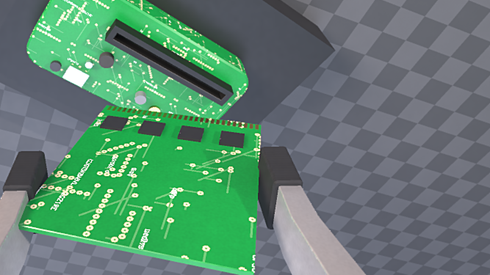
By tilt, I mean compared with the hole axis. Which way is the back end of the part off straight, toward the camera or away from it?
Toward the camera, by 13°.

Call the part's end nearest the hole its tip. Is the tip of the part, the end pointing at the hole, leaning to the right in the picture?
Yes

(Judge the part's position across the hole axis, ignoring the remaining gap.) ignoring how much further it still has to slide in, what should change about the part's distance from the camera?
make it farther

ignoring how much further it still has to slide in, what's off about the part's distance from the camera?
it's too close

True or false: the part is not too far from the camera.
True

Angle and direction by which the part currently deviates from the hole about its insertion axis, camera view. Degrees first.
35° counterclockwise

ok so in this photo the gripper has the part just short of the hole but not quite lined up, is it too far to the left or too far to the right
too far to the right

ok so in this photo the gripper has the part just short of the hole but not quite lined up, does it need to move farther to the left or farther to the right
farther to the left

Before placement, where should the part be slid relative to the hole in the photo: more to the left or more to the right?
It should be slid more to the left.
